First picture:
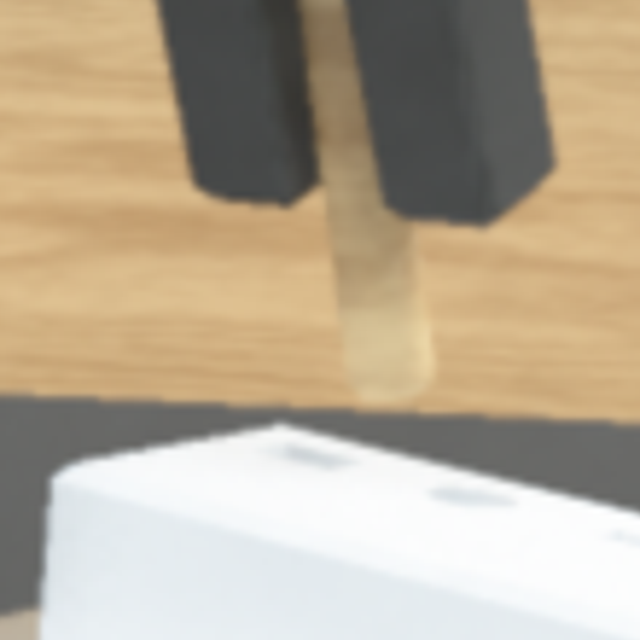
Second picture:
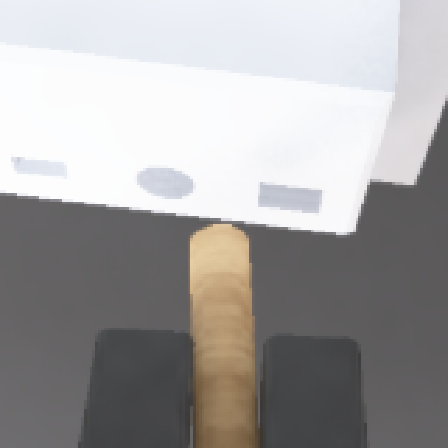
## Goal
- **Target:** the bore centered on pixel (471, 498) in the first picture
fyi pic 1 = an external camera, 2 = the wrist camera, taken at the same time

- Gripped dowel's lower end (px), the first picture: (392, 393)
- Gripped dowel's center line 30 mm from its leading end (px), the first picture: (349, 45)
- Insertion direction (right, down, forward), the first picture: [-0.08, 1.00, 0.03]
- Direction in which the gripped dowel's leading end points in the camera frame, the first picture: [0.13, 0.99, 0.04]
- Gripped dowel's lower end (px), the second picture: (219, 235)
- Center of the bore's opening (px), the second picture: (165, 183)
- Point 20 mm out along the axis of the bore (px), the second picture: (142, 320)
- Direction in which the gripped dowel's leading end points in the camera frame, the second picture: [-0.05, -0.84, 0.54]
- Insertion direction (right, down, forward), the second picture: [0.10, -0.90, 0.43]
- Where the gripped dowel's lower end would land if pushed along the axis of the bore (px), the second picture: (226, 187)
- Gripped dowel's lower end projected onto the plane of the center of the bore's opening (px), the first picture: (385, 478)

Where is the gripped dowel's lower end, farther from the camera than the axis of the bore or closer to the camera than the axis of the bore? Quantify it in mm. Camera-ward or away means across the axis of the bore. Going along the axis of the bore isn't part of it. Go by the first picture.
Farther, 3.6 mm

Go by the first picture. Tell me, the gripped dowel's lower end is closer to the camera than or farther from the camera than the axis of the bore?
Farther

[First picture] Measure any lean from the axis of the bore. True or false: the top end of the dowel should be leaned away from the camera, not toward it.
True

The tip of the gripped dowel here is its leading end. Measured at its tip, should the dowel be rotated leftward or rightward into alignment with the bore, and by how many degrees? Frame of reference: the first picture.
Leftward, 11°

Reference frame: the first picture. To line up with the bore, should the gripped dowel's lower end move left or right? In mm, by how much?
Right, 7.2 mm

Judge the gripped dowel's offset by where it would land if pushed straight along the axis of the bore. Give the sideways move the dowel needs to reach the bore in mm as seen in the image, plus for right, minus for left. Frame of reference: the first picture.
+7.2 mm

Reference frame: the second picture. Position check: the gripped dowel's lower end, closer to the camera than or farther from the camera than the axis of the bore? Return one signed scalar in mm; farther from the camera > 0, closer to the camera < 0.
-1.5

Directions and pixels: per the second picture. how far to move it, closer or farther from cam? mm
farther, 1.5 mm

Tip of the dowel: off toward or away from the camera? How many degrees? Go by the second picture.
Away, 9°

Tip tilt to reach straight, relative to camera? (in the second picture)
9° toward the camera.
